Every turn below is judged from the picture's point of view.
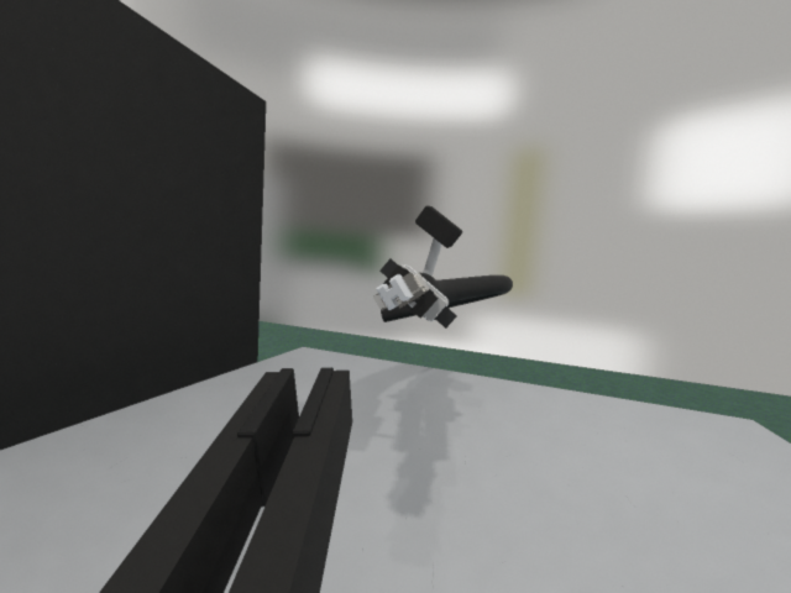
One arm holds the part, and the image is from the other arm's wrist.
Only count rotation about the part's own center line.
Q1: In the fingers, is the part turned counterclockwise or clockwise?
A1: Clockwise

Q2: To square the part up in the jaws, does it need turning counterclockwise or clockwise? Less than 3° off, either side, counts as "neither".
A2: Counterclockwise
